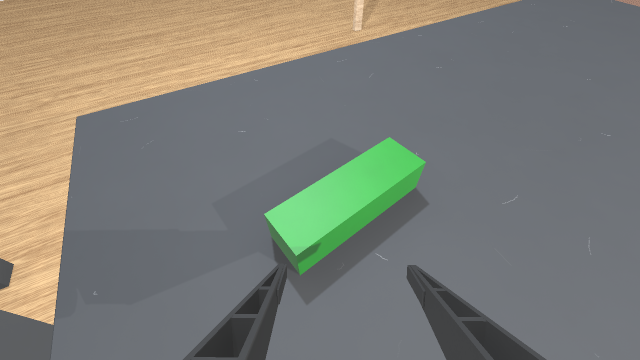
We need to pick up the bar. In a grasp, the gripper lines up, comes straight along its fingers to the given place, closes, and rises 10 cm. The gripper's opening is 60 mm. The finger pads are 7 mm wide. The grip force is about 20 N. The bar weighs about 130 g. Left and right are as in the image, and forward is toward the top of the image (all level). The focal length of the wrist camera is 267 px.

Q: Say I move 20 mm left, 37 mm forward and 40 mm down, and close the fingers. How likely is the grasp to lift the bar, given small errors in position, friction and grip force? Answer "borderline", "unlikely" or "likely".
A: unlikely
